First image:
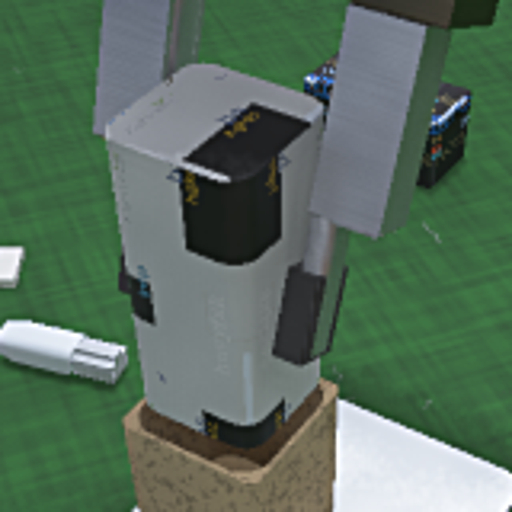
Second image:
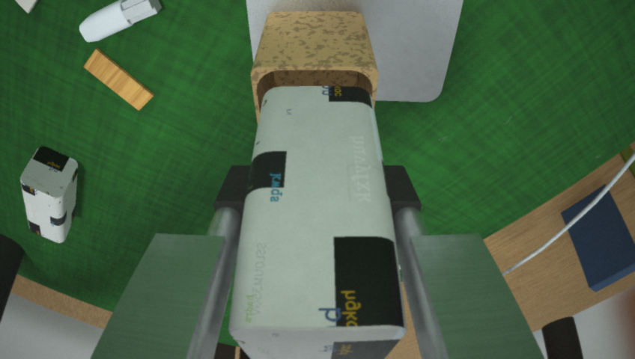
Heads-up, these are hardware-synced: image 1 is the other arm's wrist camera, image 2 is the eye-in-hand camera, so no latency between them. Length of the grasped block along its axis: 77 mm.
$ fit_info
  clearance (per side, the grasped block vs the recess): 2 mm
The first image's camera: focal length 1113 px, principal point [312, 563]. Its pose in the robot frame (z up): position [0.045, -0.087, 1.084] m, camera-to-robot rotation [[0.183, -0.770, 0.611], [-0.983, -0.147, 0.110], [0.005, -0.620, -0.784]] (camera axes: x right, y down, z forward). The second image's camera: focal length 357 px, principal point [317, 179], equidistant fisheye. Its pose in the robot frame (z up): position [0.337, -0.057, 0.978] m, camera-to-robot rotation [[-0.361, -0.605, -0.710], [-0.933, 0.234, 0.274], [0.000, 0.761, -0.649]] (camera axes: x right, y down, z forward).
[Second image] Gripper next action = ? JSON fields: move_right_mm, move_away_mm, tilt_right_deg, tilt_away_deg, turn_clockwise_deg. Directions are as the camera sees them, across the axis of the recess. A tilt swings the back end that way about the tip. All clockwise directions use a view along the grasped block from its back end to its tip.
{"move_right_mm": -1.0, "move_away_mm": 0.1, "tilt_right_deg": 0, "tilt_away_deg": 0, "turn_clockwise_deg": 0}
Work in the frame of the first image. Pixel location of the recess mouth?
[231, 404]
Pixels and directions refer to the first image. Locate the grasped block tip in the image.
[233, 388]
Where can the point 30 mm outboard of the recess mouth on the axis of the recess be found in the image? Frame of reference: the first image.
[225, 316]
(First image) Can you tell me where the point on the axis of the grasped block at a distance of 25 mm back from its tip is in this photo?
[228, 313]
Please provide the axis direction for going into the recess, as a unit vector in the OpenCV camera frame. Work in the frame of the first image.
[-0.01, 0.62, 0.78]
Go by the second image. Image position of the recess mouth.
[314, 116]
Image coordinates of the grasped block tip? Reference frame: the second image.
[317, 127]
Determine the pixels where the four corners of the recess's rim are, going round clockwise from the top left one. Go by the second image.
[254, 71], [375, 70], [364, 154], [265, 154]
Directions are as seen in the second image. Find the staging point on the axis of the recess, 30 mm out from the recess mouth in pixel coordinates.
[314, 177]
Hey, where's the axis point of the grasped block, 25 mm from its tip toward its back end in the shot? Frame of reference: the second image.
[317, 180]
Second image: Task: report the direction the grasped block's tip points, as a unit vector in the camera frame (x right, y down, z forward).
[0.00, -0.76, 0.65]
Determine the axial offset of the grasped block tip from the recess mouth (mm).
6 mm
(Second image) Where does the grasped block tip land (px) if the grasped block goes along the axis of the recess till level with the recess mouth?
[317, 116]
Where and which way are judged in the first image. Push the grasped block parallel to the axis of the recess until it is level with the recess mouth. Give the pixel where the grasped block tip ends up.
[235, 405]
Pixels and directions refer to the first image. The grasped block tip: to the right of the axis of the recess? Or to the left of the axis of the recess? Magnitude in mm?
right, 1 mm
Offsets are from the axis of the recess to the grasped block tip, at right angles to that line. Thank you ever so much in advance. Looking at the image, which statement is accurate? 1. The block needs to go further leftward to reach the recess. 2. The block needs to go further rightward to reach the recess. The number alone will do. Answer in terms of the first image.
1
